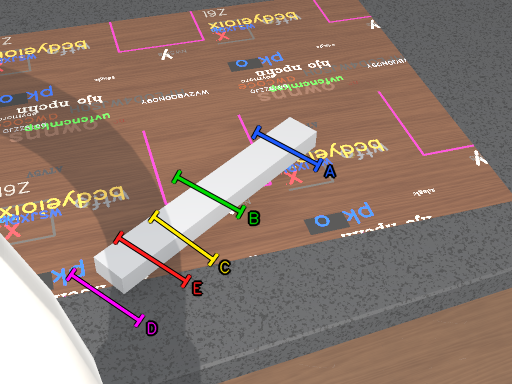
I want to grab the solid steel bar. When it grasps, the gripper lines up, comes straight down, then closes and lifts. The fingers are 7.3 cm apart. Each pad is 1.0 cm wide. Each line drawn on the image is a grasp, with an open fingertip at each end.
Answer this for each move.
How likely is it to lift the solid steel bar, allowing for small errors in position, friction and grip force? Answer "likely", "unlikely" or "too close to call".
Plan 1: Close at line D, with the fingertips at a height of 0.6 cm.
unlikely
